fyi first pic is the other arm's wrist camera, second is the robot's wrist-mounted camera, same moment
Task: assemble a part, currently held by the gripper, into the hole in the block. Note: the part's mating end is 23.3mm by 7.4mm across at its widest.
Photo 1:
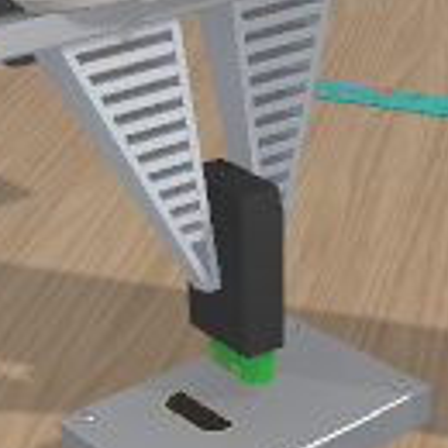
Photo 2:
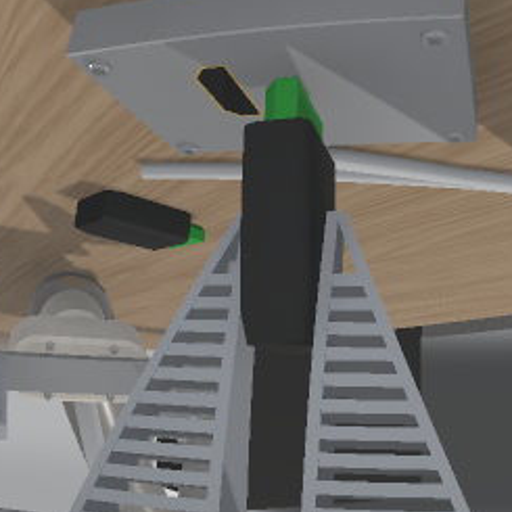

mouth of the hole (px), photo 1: (195, 413)
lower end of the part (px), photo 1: (237, 367)
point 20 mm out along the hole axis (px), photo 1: (187, 343)
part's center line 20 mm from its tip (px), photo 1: (235, 295)
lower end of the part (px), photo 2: (293, 102)
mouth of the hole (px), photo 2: (227, 93)
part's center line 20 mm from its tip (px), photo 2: (292, 195)
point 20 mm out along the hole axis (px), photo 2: (216, 179)
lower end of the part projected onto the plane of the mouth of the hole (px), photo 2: (296, 80)
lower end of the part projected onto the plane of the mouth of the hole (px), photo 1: (238, 384)
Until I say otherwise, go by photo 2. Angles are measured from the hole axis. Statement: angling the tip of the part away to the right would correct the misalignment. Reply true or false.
true
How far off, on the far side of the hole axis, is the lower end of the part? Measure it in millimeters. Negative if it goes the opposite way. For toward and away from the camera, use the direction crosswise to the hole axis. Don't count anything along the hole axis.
-9.7
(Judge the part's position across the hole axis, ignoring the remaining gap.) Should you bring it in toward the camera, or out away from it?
Out away from it
